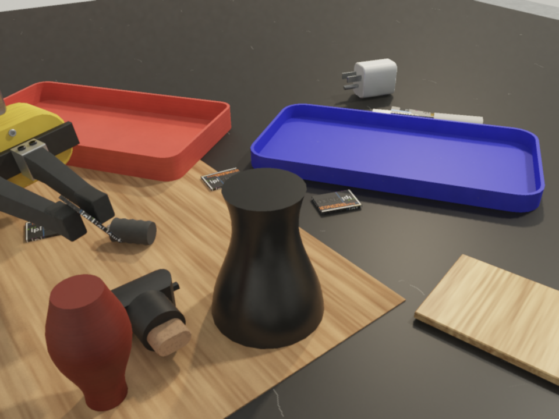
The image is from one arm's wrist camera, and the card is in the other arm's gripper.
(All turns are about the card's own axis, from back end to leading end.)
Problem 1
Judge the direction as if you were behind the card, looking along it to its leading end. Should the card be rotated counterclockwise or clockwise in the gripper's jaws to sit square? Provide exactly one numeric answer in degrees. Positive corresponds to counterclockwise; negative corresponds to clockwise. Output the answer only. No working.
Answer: 25.9
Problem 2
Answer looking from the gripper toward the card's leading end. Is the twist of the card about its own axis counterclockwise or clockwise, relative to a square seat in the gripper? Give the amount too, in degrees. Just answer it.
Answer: 25.9 degrees clockwise
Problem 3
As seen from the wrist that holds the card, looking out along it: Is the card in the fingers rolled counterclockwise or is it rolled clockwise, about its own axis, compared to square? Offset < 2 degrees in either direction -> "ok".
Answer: clockwise
